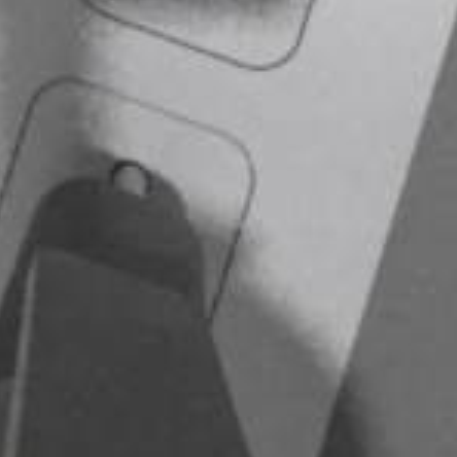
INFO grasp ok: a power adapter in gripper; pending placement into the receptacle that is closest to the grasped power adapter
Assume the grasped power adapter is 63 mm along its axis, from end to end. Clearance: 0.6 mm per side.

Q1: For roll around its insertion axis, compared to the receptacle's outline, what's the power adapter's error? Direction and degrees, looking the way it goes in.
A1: Clockwise 2°
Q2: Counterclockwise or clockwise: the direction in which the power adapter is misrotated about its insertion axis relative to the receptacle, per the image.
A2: clockwise
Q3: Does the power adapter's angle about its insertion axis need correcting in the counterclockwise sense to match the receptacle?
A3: Yes.
